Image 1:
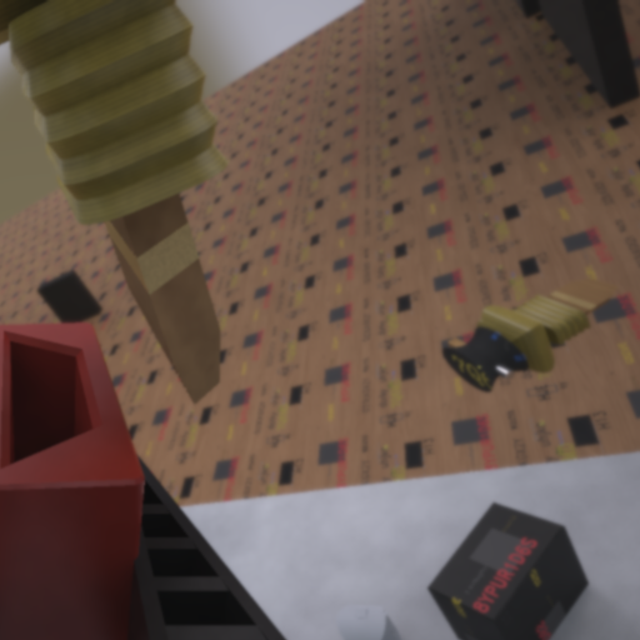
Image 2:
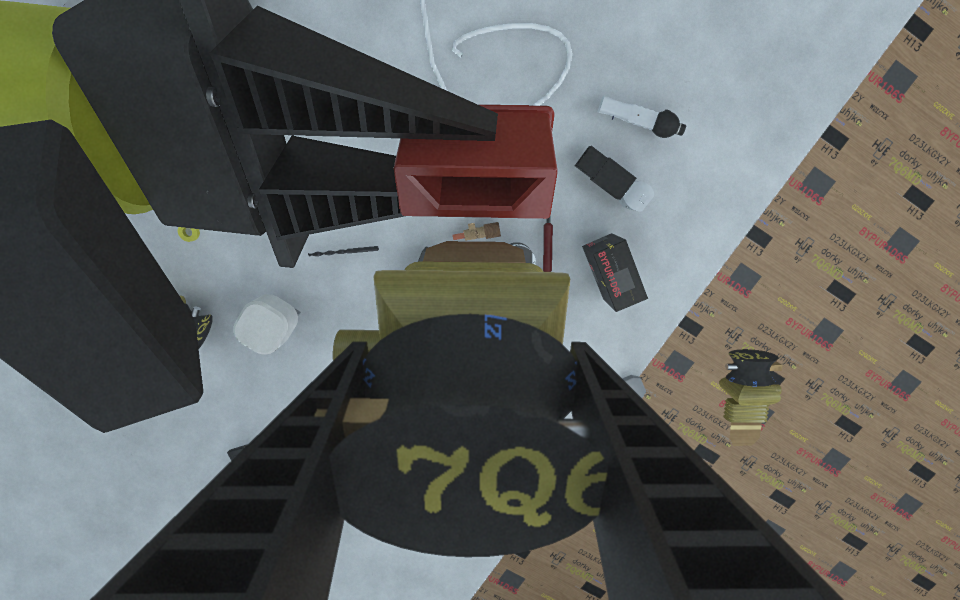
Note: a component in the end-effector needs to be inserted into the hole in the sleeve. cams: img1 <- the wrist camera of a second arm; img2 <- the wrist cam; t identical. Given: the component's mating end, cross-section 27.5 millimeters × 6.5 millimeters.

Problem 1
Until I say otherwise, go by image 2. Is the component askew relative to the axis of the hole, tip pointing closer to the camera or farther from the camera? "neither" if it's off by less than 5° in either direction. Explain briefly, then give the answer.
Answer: If it were straight, the component would be seen about 45° from end-on
It's seen about 23° from end-on
Its tail end leans 45 - 23 = 22° closer to the camera, so its tip points farther from the camera
Answer: farther
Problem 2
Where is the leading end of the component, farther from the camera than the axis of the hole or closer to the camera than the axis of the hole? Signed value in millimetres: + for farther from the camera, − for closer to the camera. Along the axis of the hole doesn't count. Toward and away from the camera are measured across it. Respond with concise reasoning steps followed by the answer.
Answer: Image 2: tip at (475, 247), hole at (475, 194)
Image 1: tip at (190, 367), hole at (46, 383)
Let g be the gap along the axis, d the offset away from image 2's camera, and s the offset to the right in image 2
s ≈ 0.4 mm
In image 2 it looks 16.0 mm out along the axis: 0.62 g + 0.78 d = 16.0
In image 1 it looks 2.0 mm out along the axis: 0.89 g + 0.01 d + 0.46 s = 2.0
Solving: g = 1.8 mm, d = 19.1 mm
Answer: 19.1
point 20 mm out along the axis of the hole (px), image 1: (46, 231)
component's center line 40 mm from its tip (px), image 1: (83, 48)
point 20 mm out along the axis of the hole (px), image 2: (473, 245)
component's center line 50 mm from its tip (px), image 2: (471, 339)
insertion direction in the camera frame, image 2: [0.02, -0.77, 0.64]
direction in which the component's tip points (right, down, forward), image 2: [0.01, -0.47, 0.88]
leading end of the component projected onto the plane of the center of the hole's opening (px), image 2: (475, 243)
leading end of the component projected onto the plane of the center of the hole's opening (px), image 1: (189, 379)
